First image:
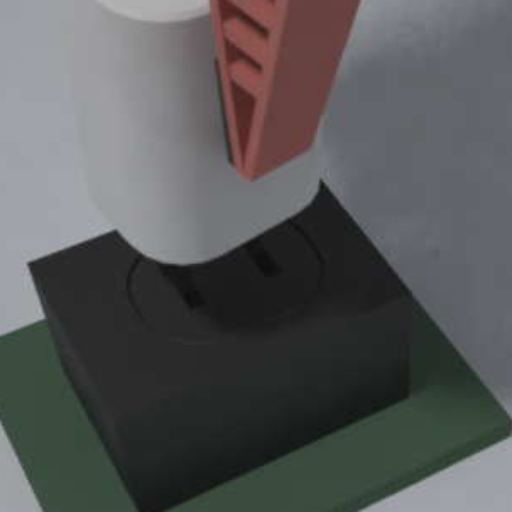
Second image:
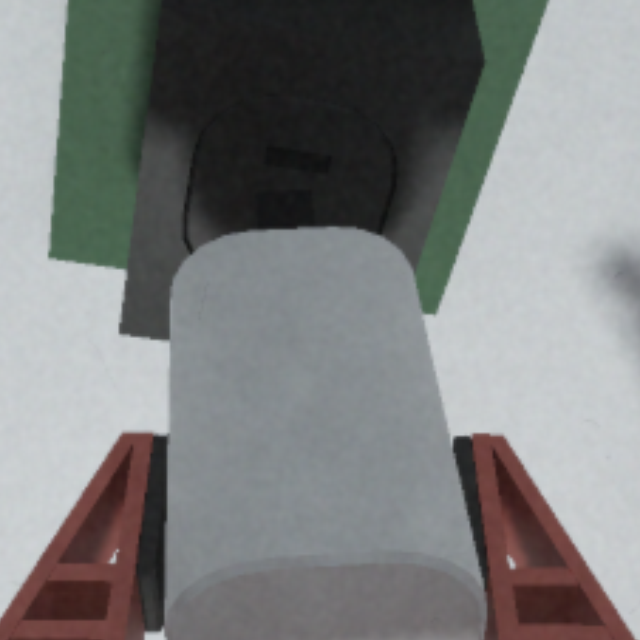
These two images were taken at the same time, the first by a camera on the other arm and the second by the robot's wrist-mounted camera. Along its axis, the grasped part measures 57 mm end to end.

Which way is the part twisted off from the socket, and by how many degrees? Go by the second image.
Counterclockwise, 11°
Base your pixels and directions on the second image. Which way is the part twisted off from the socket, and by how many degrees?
Counterclockwise, 11°
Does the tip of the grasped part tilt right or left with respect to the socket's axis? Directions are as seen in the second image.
Left
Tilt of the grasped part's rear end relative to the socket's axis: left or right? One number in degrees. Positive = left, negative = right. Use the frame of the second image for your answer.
-5
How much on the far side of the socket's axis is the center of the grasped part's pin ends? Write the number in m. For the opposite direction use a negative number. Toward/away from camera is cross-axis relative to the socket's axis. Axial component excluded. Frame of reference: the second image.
+0.0021
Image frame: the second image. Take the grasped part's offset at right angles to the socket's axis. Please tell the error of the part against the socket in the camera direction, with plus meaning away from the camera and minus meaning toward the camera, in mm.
+2.1 mm
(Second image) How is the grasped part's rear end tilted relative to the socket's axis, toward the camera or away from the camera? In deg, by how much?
2 degrees toward
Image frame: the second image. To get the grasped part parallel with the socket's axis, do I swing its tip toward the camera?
Yes
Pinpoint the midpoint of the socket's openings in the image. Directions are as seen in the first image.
(226, 275)
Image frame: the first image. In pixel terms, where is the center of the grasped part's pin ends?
(210, 262)
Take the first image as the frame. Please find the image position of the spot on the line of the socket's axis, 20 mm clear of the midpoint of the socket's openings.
(211, 177)
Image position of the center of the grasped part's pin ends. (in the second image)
(283, 238)
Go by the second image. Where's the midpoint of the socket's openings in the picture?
(287, 202)
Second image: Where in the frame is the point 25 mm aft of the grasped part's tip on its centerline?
(298, 392)
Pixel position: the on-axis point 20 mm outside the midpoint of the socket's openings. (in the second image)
(284, 320)
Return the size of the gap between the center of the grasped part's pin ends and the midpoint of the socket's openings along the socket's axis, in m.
0.0040
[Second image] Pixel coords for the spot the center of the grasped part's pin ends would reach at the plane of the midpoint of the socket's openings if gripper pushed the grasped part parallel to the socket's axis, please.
(284, 216)
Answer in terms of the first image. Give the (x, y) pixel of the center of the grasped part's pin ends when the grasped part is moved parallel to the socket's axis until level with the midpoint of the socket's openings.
(213, 280)
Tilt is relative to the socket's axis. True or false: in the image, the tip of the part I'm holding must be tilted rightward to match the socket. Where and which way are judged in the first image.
True
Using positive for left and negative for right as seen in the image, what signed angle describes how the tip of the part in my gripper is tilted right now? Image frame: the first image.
4°
